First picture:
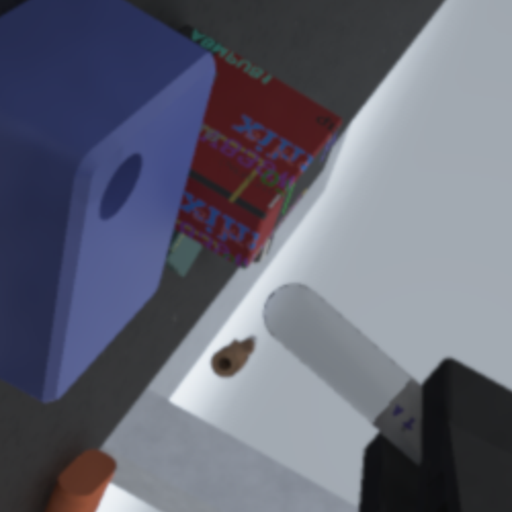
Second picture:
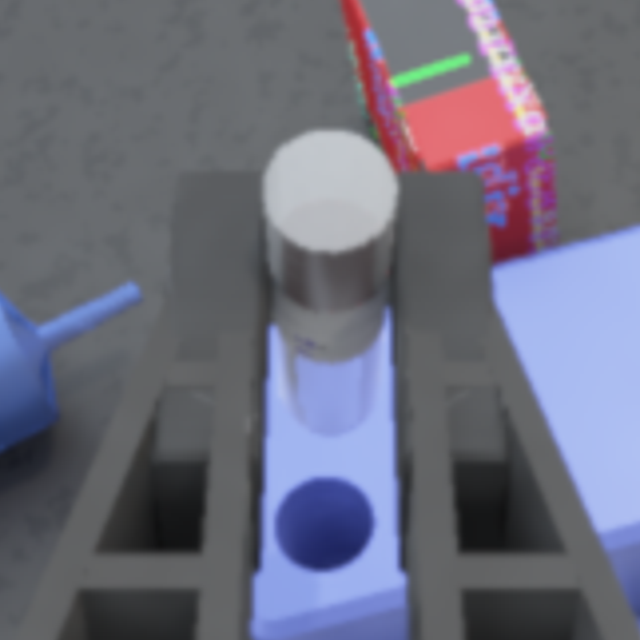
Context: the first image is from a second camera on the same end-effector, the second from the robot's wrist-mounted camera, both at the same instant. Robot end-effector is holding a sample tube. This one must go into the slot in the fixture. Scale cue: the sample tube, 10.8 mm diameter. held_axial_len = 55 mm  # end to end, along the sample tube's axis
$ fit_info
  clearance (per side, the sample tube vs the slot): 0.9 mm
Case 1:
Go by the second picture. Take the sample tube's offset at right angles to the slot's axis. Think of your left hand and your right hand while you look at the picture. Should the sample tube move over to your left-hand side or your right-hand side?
It should move over to the left-hand side.
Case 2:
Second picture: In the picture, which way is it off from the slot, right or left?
right
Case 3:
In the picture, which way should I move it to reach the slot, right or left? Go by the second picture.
left
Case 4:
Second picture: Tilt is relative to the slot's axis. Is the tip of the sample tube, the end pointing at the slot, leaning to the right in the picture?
No
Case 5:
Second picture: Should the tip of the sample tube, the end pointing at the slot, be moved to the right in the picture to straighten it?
Yes
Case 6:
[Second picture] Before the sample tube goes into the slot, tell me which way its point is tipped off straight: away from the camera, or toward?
Away
